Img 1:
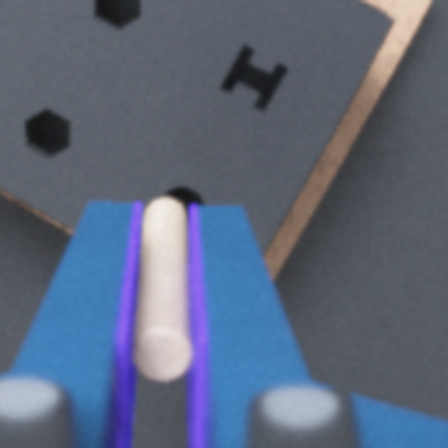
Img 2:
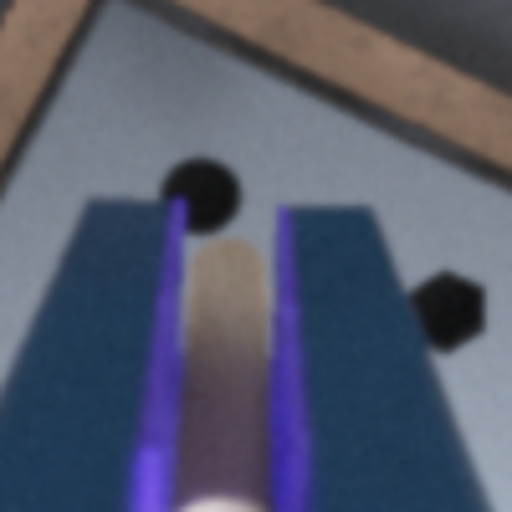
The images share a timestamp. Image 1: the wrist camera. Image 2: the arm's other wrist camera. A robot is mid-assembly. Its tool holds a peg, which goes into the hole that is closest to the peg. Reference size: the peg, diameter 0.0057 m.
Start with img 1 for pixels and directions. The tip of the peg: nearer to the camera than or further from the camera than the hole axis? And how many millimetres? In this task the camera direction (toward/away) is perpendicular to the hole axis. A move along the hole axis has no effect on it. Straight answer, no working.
1.8 mm nearer

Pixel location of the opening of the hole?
(181,208)

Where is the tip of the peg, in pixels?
(165,218)

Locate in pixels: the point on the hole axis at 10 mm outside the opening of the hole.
(175,226)

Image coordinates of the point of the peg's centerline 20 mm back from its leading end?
(164,264)

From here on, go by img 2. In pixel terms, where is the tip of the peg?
(228,271)

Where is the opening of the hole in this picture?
(200,196)

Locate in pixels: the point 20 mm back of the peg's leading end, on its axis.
(226,361)

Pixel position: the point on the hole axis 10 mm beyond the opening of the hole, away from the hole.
(210,231)

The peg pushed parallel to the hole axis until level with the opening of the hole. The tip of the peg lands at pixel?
(214,222)

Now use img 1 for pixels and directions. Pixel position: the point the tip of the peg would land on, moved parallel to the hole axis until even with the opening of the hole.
(174,193)

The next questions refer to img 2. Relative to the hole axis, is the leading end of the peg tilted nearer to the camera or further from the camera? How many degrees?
1 degree further
